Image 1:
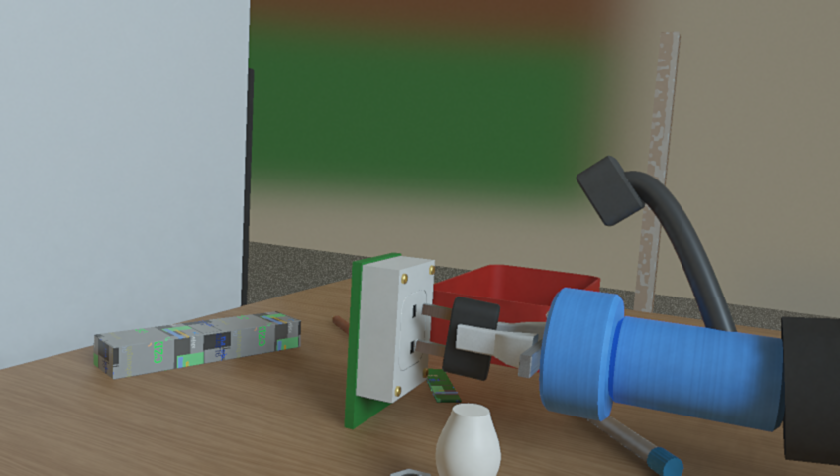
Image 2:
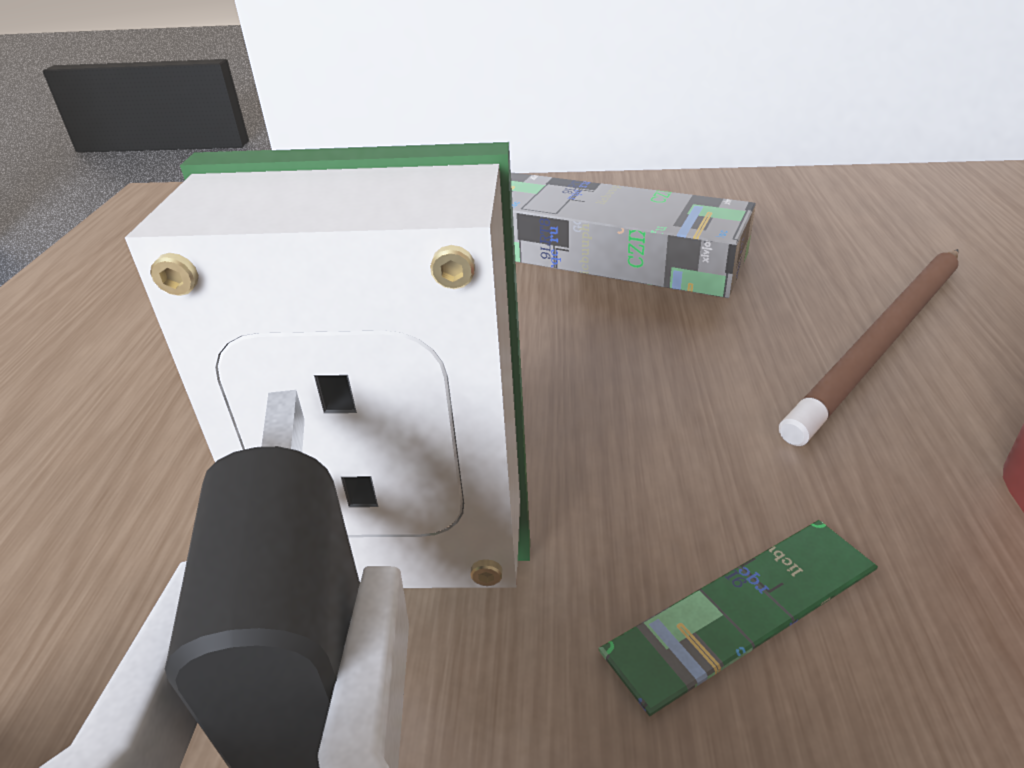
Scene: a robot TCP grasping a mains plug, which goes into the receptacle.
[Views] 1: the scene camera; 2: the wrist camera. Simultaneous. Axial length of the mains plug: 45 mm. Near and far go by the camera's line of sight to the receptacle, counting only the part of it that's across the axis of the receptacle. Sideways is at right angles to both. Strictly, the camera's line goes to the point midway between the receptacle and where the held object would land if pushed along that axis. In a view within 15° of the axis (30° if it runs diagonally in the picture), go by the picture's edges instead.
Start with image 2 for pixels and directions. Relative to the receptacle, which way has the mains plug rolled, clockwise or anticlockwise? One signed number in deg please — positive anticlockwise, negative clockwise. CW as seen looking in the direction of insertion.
-2
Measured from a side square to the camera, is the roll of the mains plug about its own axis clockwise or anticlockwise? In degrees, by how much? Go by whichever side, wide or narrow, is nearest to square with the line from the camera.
Anticlockwise, 14°
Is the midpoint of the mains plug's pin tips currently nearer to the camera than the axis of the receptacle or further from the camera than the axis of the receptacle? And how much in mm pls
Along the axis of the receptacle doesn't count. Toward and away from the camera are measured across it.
Nearer, 1 mm
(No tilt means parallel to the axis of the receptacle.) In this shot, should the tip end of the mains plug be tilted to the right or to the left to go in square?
It should be tilted to the right.
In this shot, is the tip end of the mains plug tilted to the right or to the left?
It's tilted to the left.
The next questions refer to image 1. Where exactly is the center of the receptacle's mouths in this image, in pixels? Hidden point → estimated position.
[413, 329]
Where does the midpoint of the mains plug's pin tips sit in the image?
[418, 326]
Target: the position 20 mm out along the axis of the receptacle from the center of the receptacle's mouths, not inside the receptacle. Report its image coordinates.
[444, 334]
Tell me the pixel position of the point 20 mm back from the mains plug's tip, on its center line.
[451, 334]
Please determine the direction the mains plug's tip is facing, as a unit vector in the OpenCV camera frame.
[-0.96, -0.18, 0.20]
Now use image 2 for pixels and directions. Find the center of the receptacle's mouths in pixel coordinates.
[348, 445]
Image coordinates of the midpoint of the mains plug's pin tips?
[301, 453]
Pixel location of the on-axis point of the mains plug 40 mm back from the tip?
[283, 699]
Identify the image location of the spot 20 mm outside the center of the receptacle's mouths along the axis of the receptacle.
[318, 537]
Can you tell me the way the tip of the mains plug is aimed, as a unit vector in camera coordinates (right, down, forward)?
[-0.16, -0.66, 0.73]
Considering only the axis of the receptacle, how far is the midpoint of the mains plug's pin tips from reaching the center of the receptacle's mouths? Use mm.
6 mm
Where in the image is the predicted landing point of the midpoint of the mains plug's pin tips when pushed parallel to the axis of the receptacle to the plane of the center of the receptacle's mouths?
[311, 429]
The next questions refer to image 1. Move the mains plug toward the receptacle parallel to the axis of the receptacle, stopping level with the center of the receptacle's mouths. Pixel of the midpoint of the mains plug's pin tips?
[409, 325]
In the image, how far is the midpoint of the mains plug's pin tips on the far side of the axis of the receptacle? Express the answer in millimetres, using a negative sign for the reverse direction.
-6
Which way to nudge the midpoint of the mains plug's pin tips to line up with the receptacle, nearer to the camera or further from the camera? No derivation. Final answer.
Further
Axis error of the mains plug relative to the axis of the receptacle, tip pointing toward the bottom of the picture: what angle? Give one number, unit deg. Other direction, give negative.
-3
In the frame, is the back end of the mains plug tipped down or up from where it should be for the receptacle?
down
